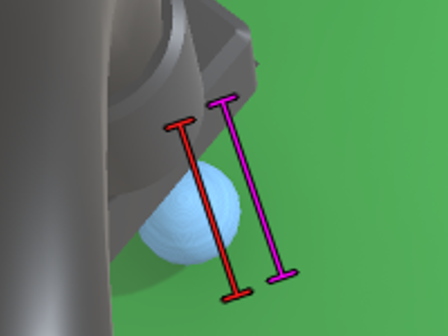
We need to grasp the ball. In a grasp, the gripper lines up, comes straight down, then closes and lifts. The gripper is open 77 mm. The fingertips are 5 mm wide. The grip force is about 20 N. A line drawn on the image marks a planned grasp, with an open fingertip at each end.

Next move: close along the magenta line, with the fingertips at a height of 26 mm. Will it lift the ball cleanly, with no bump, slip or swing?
No.
